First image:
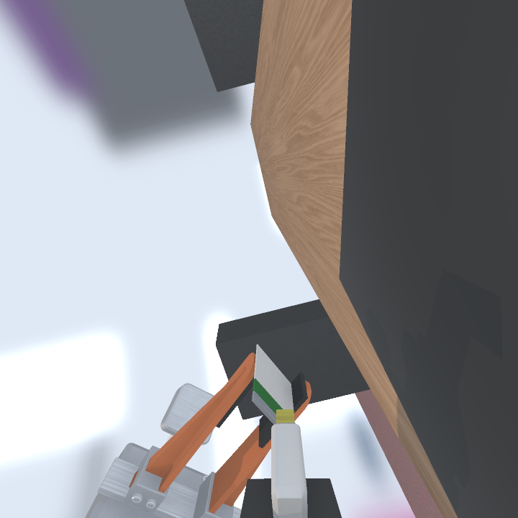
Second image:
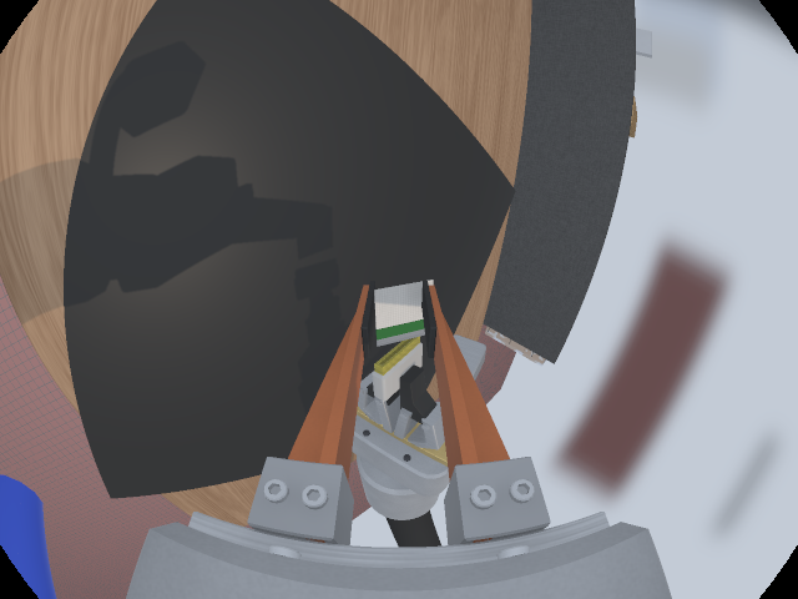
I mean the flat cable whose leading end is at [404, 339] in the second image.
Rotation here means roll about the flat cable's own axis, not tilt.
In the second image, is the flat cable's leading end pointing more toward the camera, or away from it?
Away
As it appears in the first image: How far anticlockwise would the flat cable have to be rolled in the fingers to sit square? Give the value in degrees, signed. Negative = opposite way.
+22
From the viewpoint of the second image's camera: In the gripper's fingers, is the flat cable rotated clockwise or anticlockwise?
Anticlockwise
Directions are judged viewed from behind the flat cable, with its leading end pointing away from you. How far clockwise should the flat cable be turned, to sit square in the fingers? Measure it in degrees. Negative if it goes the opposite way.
+22
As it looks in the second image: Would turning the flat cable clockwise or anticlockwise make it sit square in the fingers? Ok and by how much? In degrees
Clockwise, 22°
